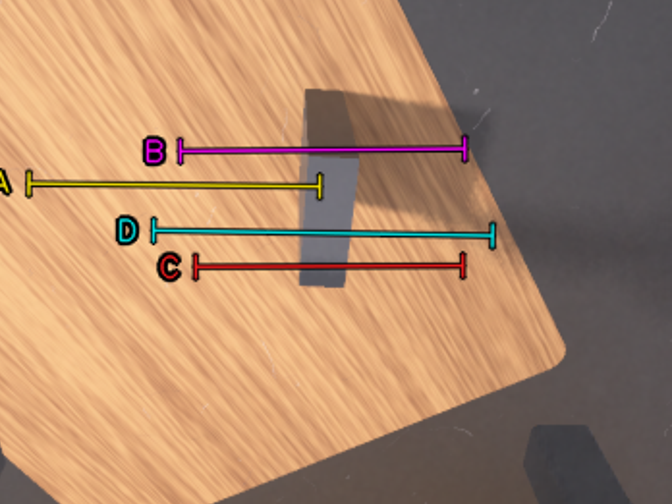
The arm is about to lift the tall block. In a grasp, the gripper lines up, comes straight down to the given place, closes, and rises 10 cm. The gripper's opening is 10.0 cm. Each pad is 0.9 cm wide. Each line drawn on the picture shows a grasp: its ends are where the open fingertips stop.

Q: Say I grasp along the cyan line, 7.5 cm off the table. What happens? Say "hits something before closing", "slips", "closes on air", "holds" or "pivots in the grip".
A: closes on air
